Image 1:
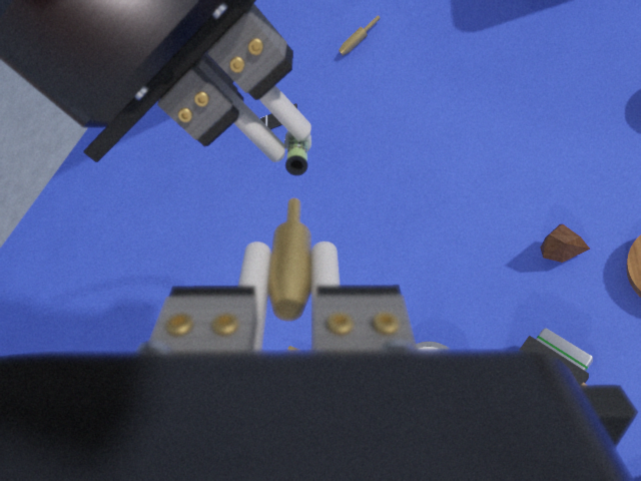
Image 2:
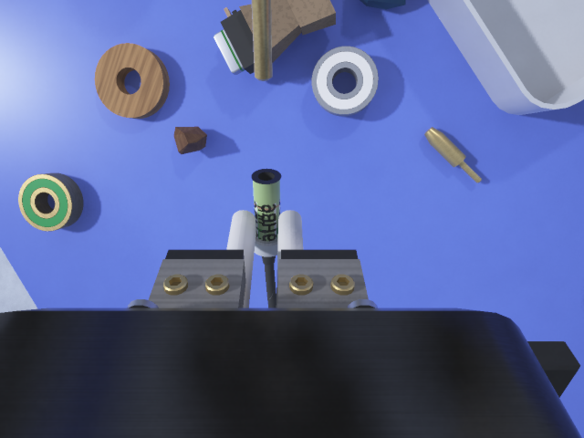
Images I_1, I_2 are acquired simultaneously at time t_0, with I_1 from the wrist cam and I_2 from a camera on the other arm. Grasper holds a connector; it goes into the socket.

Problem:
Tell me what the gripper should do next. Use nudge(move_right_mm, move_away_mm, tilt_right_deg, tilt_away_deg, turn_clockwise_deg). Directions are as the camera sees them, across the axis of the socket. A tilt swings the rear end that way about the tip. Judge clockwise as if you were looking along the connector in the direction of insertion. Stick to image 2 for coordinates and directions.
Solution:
nudge(0.0, 0.0, 0, 0, 0)
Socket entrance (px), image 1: (296, 165)
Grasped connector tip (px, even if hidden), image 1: (294, 202)
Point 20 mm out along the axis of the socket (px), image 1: (294, 193)
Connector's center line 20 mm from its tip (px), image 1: (292, 241)
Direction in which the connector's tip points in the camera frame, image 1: [-0.01, -0.56, 0.83]
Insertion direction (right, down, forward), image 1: [-0.01, -0.56, 0.83]
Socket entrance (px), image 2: (266, 176)
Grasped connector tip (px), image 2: (263, 78)
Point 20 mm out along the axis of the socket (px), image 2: (264, 102)
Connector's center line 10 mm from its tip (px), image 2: (262, 31)
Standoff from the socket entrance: 25.4 mm
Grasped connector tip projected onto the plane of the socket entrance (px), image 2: (266, 176)
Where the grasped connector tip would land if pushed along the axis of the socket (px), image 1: (296, 165)
